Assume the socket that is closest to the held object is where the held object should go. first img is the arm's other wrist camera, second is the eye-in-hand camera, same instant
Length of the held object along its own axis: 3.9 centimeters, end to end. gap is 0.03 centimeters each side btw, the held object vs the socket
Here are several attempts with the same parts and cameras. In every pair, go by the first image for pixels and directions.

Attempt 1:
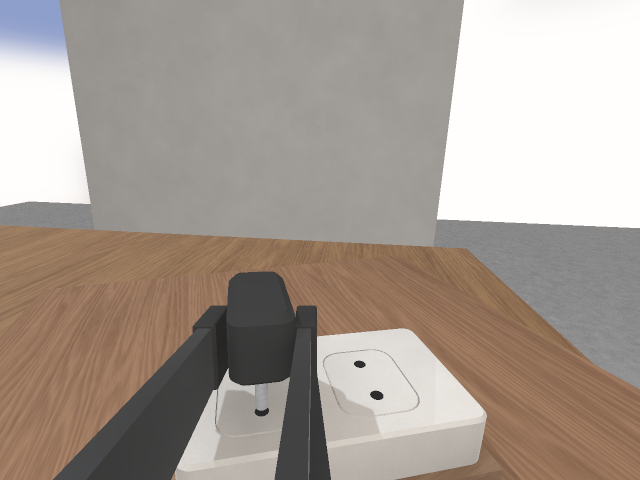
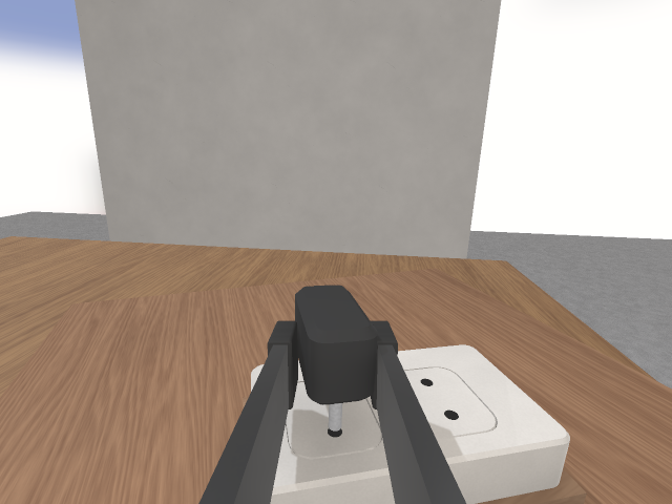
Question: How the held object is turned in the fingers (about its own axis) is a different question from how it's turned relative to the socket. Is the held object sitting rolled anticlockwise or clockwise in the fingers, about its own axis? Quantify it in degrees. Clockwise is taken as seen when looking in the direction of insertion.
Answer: anticlockwise, 12 deg
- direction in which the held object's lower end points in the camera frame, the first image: [-0.03, 0.96, 0.27]

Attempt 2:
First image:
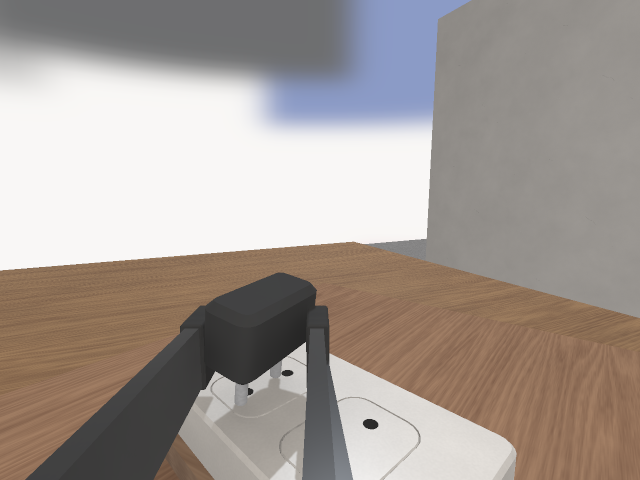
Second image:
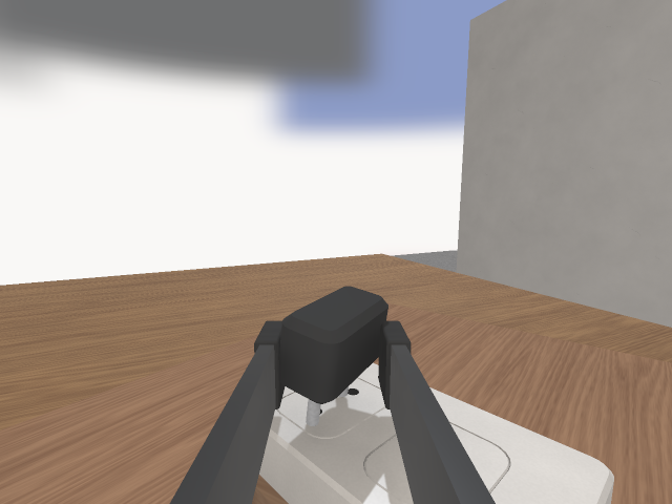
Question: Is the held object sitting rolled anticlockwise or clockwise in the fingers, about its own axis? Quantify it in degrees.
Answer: clockwise, 32 deg
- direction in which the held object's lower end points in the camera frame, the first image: [-0.11, 0.95, 0.28]

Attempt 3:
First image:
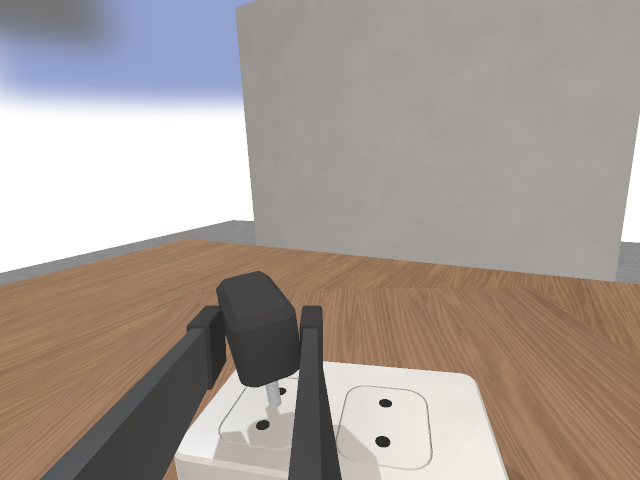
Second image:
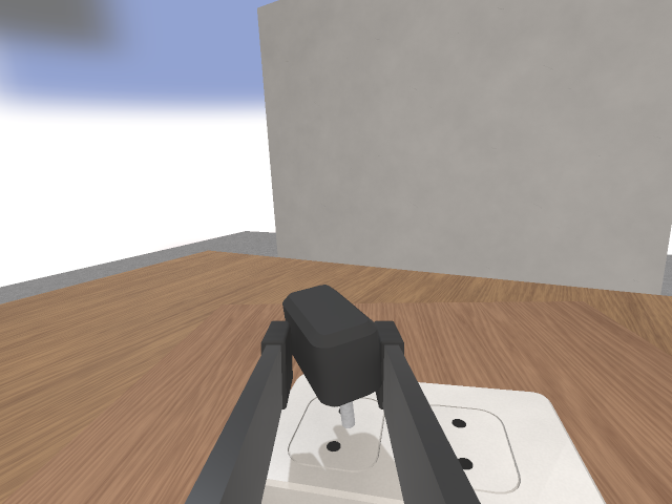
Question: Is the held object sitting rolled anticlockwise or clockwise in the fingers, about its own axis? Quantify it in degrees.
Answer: anticlockwise, 22 deg
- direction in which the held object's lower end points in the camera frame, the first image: [0.11, 0.95, 0.30]

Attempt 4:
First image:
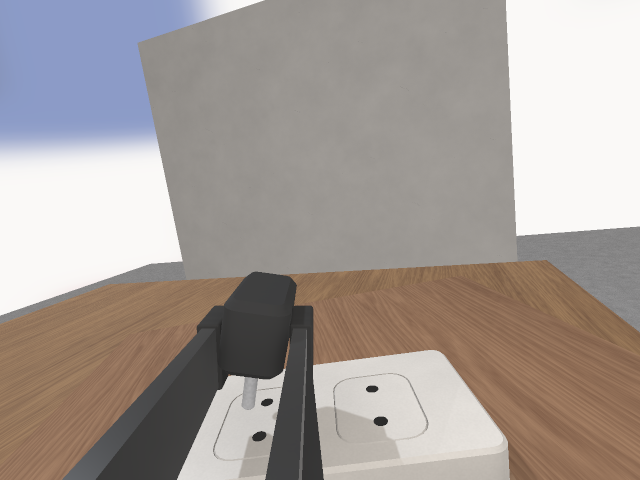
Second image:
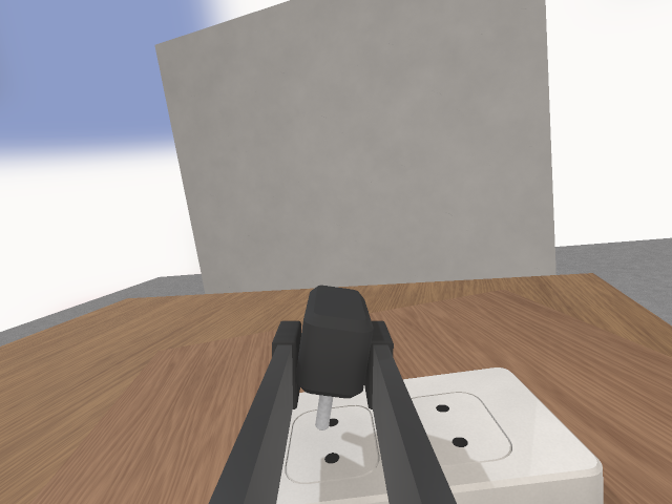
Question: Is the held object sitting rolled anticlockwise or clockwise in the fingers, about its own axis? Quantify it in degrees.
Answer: 0 deg
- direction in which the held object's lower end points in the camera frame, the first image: [-0.14, 0.98, 0.16]
